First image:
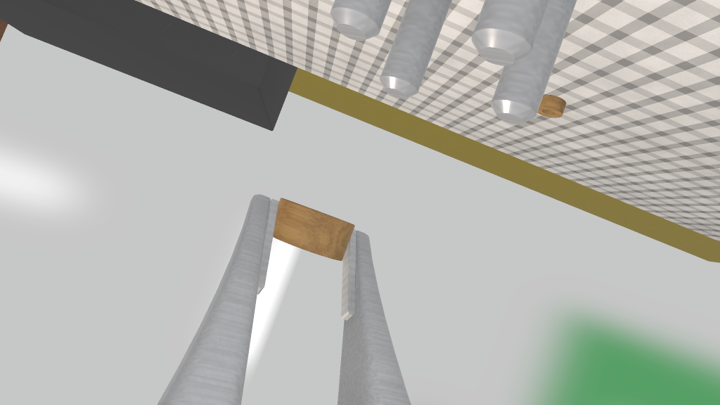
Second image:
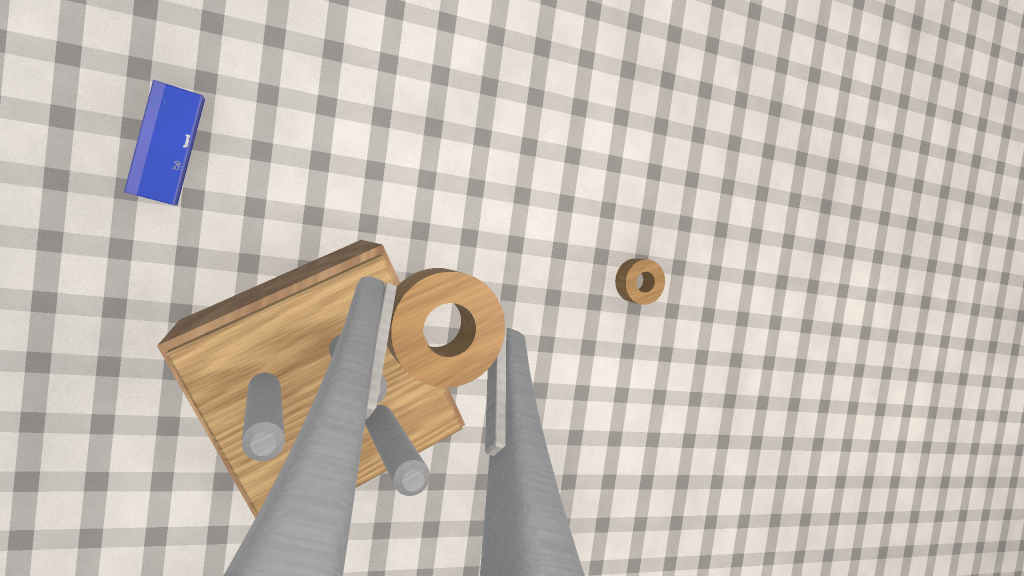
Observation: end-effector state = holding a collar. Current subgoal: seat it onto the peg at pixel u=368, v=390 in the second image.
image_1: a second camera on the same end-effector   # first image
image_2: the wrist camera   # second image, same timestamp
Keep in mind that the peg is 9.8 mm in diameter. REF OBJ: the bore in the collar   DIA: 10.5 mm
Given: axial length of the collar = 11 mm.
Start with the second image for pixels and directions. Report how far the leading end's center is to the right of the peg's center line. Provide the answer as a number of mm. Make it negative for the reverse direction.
9.6
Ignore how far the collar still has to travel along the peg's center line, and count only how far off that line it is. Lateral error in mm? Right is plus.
9.6 mm
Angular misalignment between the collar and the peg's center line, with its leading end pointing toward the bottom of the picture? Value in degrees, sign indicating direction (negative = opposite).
0
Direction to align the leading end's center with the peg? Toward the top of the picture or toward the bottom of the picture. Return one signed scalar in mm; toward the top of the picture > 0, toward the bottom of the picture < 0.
-21.8
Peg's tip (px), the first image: x=395, y=93
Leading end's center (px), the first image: x=318, y=211
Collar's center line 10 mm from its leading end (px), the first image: x=305, y=244
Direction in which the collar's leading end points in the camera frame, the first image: [0.35, -0.94, 0.06]
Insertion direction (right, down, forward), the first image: [0.35, -0.94, 0.06]
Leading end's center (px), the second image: x=436, y=322
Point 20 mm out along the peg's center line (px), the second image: x=381, y=412
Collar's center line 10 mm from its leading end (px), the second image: x=449, y=329
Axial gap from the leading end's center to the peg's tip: 32.9 mm
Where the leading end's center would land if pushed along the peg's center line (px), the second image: x=405, y=302
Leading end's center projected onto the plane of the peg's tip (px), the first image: x=358, y=104
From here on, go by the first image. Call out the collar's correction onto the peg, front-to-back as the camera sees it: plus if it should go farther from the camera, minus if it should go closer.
-22.4 mm
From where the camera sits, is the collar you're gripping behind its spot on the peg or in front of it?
Behind
